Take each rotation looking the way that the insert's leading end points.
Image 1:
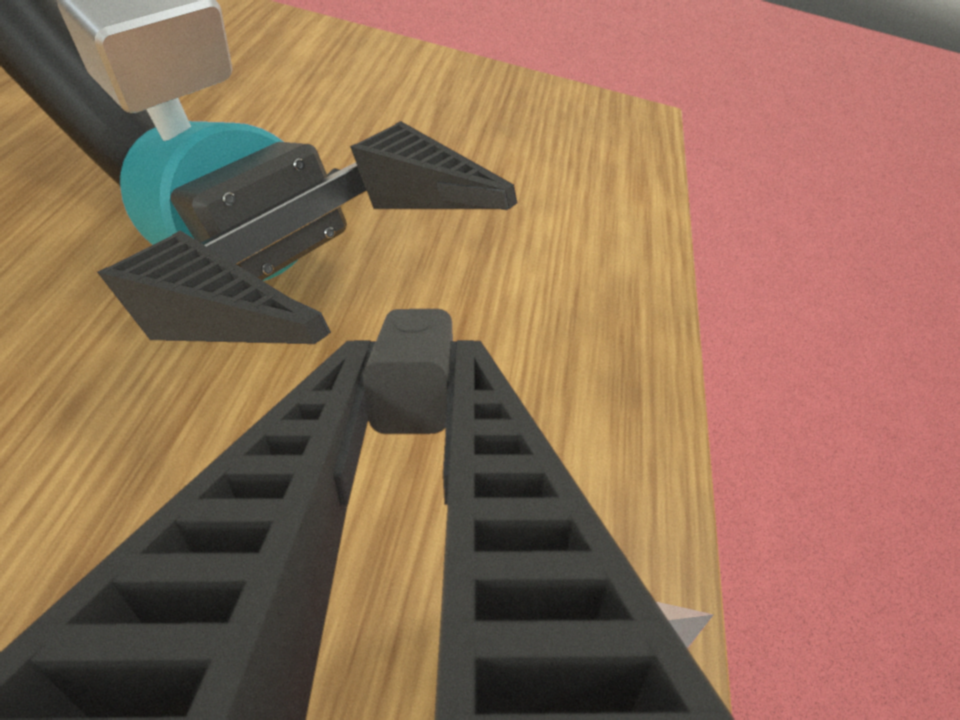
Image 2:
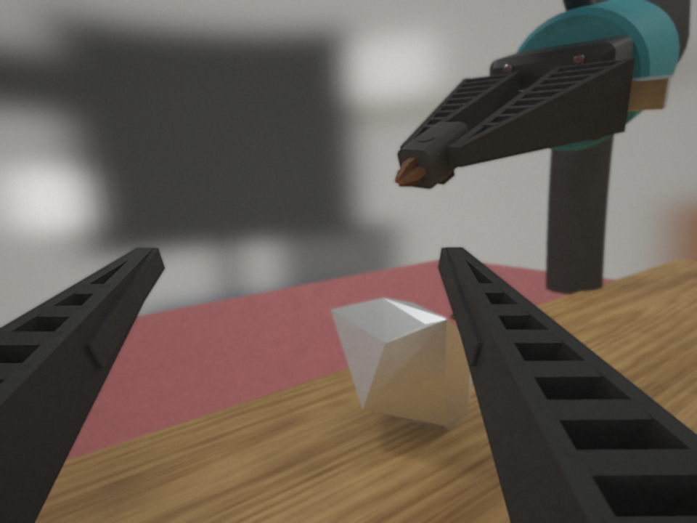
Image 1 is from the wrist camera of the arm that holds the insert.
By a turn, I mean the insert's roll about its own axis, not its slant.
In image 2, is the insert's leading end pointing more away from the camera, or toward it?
Toward
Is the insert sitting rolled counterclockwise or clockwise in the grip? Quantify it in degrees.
Counterclockwise, 1°
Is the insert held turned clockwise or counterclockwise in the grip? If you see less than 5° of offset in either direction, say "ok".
ok
